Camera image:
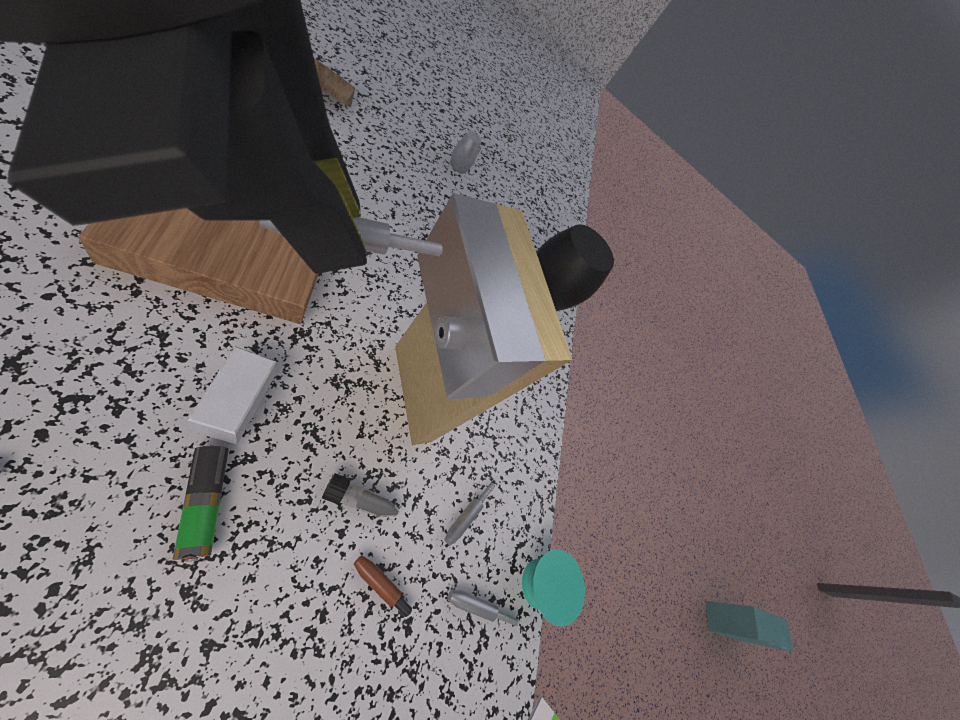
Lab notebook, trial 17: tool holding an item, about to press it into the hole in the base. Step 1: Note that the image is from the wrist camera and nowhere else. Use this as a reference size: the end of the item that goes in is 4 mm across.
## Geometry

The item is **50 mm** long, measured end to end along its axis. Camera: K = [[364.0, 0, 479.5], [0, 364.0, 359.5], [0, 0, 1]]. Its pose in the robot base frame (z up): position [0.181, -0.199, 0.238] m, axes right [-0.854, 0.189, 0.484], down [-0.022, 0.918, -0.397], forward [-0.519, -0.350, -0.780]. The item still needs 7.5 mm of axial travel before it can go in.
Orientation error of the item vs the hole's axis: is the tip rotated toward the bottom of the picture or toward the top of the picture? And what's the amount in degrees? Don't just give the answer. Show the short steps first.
Tip at (441, 250)
20 mm back along its center line: (379, 237)
If it were straight, that would be at (379, 240)
The difference has a component of 3.4 px toward the top of the picture
At about 3.52 px/mm, that's 3.4 / 3.52 = 1.0 mm
Its back end leans asin(1.0 / 20) = 3° that way, so its tip points toward the bottom of the picture
=> down, 3°

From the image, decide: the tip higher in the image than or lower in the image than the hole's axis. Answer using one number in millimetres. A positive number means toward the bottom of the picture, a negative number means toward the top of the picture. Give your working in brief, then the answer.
Tip at (441, 250), hole at (441, 332)
Gap along the axis ≈ 7.5 mm
Pushed straight in, it lands at (461, 253)
Its miss has a component of 80.3 px toward the top of the picture
Scale that way ≈ 2.87 px/mm
Offset = 80.3 / 2.87 = 28.0 mm
=> -28.0

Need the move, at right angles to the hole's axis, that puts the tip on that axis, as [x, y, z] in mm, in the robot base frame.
[-0.8, 16.9, -24.9]

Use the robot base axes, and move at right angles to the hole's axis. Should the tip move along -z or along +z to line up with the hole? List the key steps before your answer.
Move toward the bottom of the picture ≈ 28.0 mm, along [-0.04, 0.83, -0.56]
Move to the far side ≈ 11.1 mm, along [0.03, -0.56, -0.83]
z: 28.0 × -0.56 + 11.1 × -0.83 = -24.9 mm
=> -z

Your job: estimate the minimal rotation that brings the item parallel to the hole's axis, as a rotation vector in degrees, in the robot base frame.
[0, -1, 4]

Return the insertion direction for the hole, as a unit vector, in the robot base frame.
[-1.00, -0.05, 0.00]

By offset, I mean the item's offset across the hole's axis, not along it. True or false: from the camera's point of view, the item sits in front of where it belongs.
True

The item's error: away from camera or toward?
Toward the camera.
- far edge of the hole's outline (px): (438, 331)
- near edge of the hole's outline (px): (444, 333)
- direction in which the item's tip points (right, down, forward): [0.87, 0.04, 0.50]
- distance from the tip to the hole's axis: 30.1 mm
